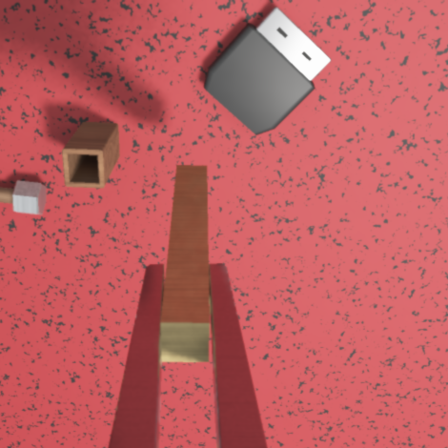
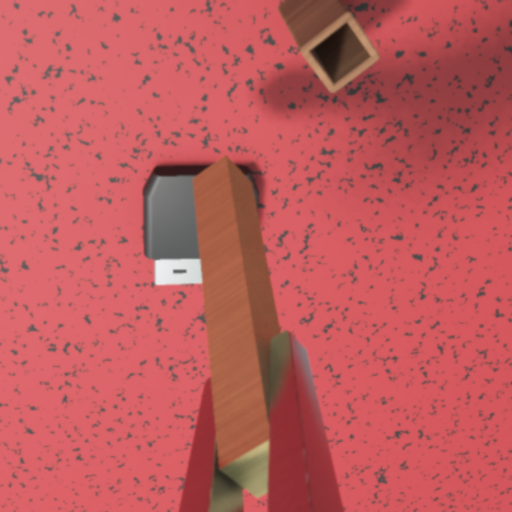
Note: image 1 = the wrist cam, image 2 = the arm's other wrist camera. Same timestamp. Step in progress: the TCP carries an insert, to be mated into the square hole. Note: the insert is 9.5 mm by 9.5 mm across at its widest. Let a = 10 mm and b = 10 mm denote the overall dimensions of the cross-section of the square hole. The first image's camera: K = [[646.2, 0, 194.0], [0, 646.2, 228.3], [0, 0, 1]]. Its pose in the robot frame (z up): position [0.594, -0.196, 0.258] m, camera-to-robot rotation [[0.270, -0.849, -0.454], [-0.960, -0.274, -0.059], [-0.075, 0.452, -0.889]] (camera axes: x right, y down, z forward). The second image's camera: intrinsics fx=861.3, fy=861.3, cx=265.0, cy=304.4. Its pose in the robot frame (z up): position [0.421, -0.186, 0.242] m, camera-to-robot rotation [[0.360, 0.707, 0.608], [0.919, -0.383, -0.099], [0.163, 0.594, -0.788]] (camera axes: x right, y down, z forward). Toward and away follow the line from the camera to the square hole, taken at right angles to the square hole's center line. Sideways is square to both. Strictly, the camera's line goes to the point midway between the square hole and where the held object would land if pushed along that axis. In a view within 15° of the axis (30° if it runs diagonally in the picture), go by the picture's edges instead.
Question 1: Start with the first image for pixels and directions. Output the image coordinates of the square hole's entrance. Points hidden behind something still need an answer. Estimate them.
(83, 169)
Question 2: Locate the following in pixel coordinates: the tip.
(191, 179)
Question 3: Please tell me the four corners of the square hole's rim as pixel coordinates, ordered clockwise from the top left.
(67, 154), (97, 155), (99, 183), (69, 182)
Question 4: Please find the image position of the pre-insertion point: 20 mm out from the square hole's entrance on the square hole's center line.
(68, 193)
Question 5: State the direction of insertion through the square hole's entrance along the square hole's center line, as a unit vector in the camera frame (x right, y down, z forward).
[0.07, -0.45, 0.89]
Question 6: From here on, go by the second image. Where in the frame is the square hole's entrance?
(340, 54)
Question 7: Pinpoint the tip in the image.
(222, 181)
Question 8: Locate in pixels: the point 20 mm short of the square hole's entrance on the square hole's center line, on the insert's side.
(363, 90)
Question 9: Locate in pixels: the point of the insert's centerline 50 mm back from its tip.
(243, 325)
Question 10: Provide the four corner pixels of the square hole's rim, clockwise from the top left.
(309, 51), (347, 22), (371, 57), (334, 84)
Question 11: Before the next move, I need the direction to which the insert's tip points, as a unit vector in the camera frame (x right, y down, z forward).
[-0.11, -0.63, 0.77]
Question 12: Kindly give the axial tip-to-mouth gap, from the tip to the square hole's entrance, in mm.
10 mm
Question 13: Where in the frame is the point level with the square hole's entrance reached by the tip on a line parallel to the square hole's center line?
(217, 160)
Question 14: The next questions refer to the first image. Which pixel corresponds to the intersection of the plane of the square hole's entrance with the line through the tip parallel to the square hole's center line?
(194, 167)
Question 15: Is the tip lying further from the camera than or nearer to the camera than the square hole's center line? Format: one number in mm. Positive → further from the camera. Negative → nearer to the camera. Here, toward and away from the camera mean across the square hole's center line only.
-16
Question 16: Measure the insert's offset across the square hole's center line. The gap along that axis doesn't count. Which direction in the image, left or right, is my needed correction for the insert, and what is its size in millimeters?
Left, 33 mm
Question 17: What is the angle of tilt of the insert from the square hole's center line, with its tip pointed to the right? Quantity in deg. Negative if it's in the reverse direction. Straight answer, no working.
-3
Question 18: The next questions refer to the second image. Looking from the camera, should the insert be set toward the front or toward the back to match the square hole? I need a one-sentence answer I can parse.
It should be set toward the front.
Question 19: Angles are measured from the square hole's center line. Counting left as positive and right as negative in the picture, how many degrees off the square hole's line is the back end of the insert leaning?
3°
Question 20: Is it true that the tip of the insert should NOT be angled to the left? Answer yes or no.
no
